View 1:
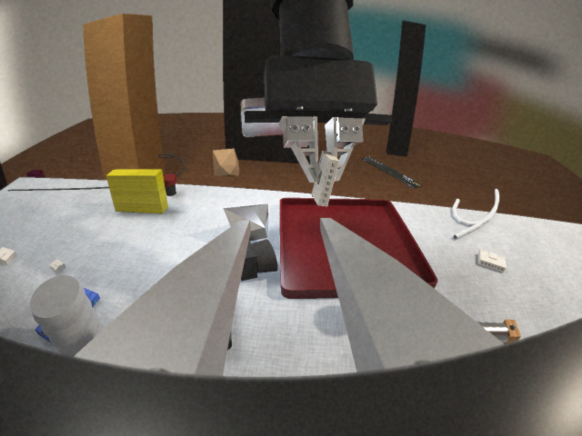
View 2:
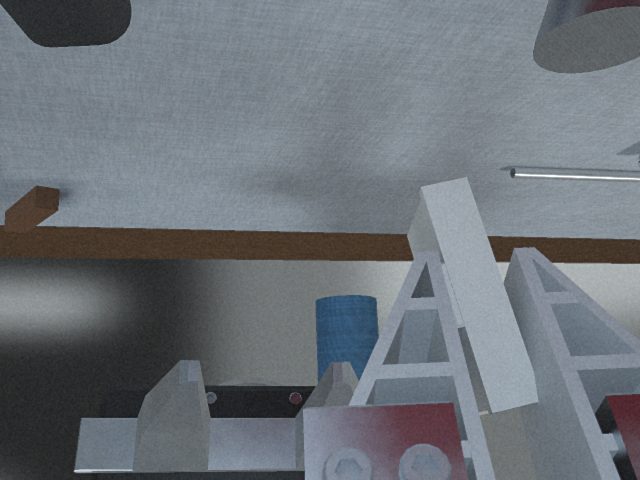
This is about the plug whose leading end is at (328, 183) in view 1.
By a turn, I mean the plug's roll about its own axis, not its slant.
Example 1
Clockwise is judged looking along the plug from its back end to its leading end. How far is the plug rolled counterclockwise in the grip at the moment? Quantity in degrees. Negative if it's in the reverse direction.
11

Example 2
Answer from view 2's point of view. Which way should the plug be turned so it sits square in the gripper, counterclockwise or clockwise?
clockwise

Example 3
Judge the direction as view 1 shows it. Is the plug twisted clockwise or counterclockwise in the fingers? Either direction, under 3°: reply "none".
clockwise
